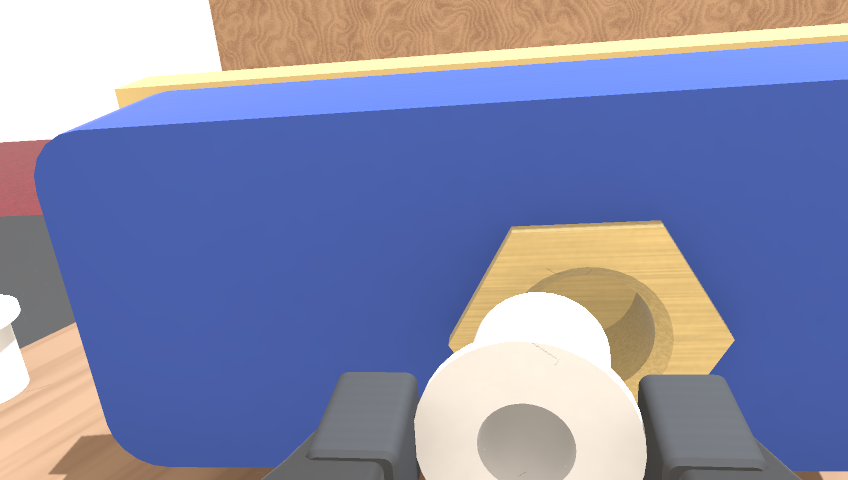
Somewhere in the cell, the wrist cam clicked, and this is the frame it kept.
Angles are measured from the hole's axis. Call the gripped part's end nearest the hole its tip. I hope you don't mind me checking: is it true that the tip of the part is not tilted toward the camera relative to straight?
Yes
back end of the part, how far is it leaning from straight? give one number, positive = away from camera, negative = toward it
-6°
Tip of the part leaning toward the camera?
No
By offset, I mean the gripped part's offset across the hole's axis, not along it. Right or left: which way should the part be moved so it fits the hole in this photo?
right
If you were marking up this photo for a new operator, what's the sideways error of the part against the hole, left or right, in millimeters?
Left, 6.1 mm
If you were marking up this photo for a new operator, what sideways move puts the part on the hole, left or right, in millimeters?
Right, 6.1 mm
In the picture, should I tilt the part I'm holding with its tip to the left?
Yes
